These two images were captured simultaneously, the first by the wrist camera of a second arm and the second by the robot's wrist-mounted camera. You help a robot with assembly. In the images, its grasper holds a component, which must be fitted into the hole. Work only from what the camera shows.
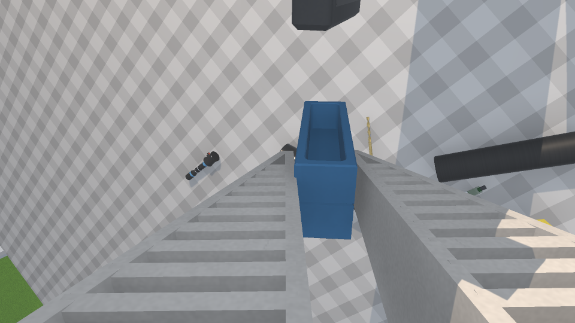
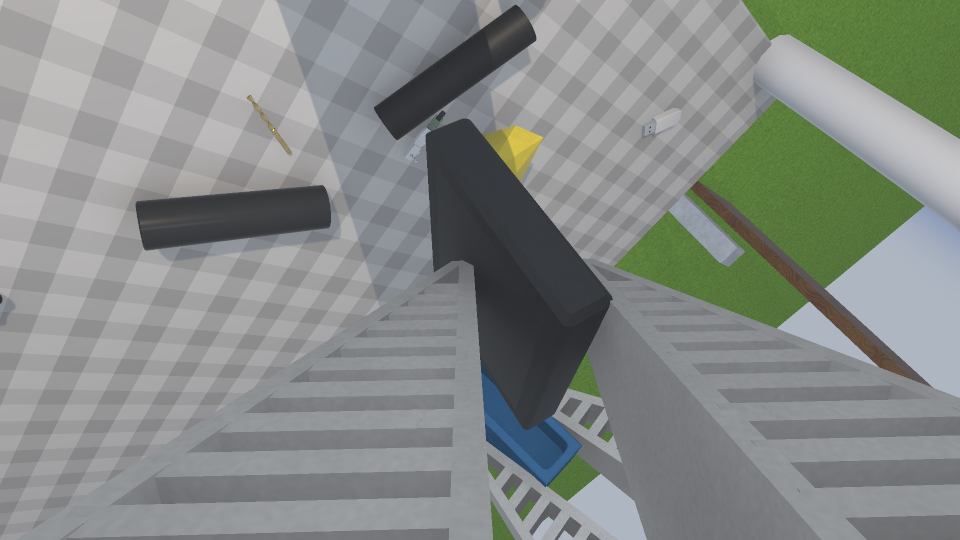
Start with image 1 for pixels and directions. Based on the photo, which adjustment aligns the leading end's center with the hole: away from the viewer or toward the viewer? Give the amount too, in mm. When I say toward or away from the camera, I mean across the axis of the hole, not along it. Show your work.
Image 1: leading end at [331, 21], hole at [325, 126]
Image 2: leading end at [491, 347], hole at [500, 401]
Let g be the gap along the axis, d the offset away from image 1's camera, and s the offset to the right in image 1
s ≈ 0.6 mm
In image 1 it looks 30.2 mm out along the axis: 0.93 g + 0.37 d = 30.2
In image 2 it looks -4.8 mm across the axis (right is positive): -0.82 d + 0.57 s = -4.8
Solving: g = 30.0 mm, d = 6.3 mm
Answer: 6.3 mm toward
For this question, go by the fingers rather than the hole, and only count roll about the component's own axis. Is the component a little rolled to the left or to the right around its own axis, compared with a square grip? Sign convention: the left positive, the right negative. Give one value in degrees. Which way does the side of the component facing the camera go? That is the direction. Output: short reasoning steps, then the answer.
Across its leading end, its midline runs from [319, 21] to [343, 22]
Square in the fingers, that would run from [322, 20] to [340, 22]
So it's rolled about 30° to the right
Answer: -30
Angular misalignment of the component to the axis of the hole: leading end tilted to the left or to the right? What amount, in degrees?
1 deg left
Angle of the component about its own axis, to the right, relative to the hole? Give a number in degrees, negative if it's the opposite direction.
-14
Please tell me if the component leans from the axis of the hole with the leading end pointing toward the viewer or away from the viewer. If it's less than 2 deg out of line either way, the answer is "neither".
neither
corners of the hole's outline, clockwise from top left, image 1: [311, 102], [339, 103], [346, 160], [305, 159]
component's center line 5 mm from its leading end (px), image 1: [332, 2]
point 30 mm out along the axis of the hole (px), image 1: [329, 24]
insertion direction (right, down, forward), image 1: [0.02, 0.89, 0.46]
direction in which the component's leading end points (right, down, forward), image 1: [0.00, 0.88, 0.47]
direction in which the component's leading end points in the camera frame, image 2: [-0.04, 0.51, 0.86]
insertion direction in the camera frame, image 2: [-0.03, 0.50, 0.86]
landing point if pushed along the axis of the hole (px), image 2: [487, 385]
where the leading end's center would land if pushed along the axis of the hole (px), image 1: [327, 119]
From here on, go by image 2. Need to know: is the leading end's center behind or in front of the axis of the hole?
behind
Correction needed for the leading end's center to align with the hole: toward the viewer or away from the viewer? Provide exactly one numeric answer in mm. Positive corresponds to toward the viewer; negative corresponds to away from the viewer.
+4.3
